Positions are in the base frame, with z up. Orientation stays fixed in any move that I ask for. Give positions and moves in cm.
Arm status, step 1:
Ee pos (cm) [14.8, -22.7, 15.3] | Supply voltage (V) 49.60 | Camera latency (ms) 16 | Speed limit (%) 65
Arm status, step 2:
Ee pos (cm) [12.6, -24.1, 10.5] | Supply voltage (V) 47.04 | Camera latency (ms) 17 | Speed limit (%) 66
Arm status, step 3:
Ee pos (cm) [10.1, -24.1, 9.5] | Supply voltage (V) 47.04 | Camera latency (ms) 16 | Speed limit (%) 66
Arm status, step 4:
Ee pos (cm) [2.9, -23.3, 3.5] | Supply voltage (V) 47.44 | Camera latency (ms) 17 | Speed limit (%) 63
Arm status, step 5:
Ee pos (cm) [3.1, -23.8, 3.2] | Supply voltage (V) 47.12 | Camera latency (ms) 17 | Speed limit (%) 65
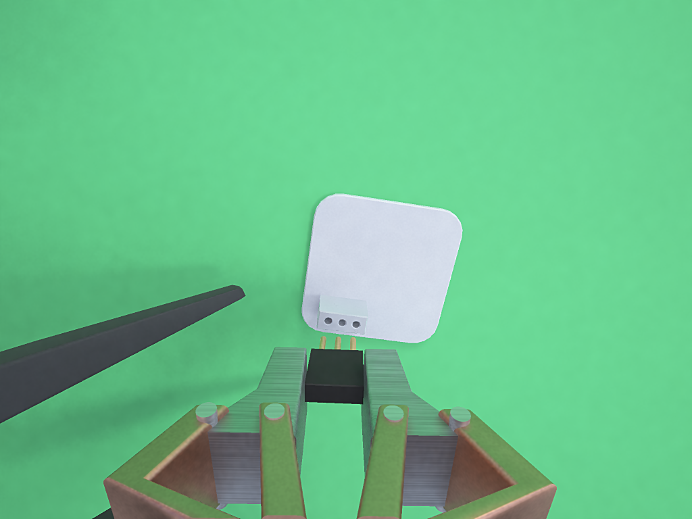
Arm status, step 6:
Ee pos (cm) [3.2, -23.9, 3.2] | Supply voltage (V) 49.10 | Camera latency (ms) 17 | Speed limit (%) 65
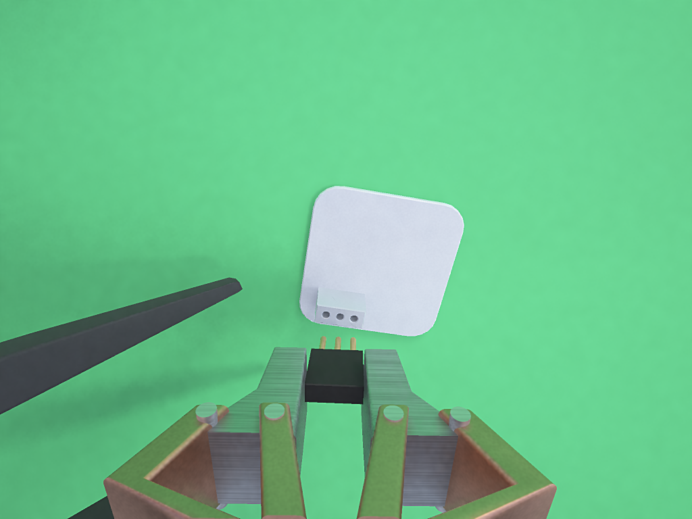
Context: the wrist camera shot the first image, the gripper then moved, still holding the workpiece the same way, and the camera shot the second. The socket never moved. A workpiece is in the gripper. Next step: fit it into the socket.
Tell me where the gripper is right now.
[3.2, -23.9, 3.2]
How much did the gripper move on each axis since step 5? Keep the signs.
[0.1, -0.1, 0.0]
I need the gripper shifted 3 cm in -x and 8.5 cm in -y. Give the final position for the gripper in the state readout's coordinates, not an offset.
[0.2, -32.4, 3.2]
